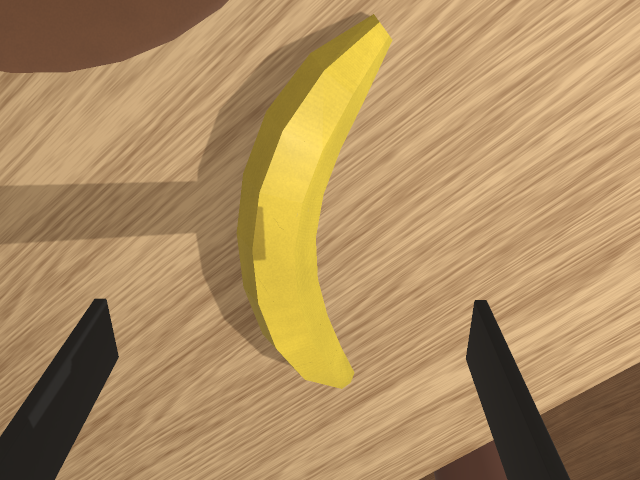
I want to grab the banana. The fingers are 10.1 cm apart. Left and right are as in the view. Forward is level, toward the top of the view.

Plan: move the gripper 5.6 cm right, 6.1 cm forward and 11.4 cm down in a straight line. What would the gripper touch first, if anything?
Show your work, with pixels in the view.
Path of the gripper's tip: (290, 328) to (438, 46)
Height above the table: 9.6 cm to -1.8 cm
After 9.4 cm, a finger hits the banana at (265, 145).
Answer: The banana
